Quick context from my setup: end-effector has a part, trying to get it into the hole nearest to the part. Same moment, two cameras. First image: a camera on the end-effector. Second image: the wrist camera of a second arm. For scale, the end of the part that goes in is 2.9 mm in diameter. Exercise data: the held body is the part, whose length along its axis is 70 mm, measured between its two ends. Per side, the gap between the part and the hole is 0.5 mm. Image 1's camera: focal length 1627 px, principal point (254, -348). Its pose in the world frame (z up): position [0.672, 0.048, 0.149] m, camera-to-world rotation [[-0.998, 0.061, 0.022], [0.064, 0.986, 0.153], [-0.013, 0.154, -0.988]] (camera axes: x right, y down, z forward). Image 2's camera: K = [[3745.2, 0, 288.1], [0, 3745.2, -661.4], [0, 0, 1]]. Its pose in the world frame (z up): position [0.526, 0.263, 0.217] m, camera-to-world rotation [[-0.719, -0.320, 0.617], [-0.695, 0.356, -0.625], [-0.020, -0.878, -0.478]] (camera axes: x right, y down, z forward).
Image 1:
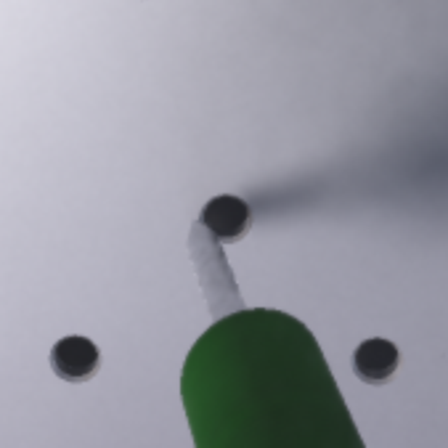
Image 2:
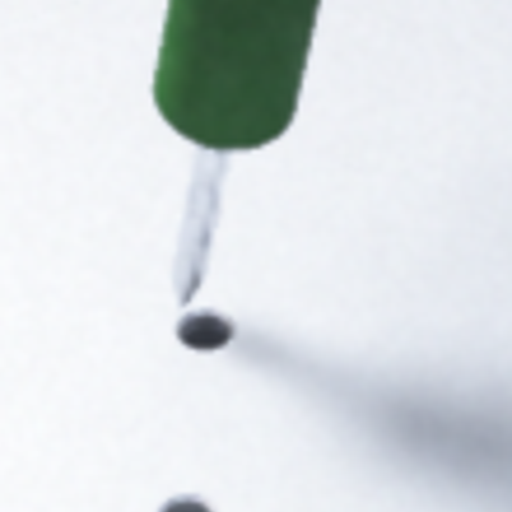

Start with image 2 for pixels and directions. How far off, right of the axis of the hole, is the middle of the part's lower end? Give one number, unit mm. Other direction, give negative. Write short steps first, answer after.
Tip at (180, 309), hole at (205, 329)
Gap along the axis ≈ 0.2 mm
Pushed straight in, it lands at (180, 311)
Its miss has a component of 23.7 px left
Scale that way ≈ 13.26 px/mm
Offset = 23.7 / 13.26 = 1.8 mm
=> -1.8
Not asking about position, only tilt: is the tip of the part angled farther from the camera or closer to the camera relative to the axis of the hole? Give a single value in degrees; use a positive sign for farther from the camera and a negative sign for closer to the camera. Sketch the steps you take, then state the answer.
If it were straight, the part would be seen about 47° from end-on
It's seen about 39° from end-on
Its back end leans 47 - 39 = 8° closer to the camera, so its tip points farther from the camera
=> 8
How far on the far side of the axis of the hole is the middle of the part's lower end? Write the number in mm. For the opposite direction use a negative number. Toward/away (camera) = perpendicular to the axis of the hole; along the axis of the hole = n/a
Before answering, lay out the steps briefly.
Image 2: tip at (180, 309), hole at (205, 329)
Image 1: tip at (194, 220), hole at (226, 219)
Let g be the gap along the axis, d the offset away from image 2's camera, and s the offset to the right in image 2
s ≈ -1.8 mm
In image 2 it looks 1.5 mm out along the axis: 0.73 g + 0.69 d = 1.5
In image 1 it looks 0.3 mm out along the axis: 0.47 g - 0.52 d - 0.71 s = 0.3
Solving: g = 0.1 mm, d = 2.0 mm
=> 2.0
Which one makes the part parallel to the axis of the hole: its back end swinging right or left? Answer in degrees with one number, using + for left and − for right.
9
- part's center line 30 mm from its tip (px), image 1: (269, 423)
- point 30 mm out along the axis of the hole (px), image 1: (212, 436)
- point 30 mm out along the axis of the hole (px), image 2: (192, 13)
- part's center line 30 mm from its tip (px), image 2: (236, 40)
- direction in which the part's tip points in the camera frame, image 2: [-0.15, 0.79, 0.60]
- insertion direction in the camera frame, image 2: [0.02, 0.88, 0.48]
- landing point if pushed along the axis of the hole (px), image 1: (194, 219)
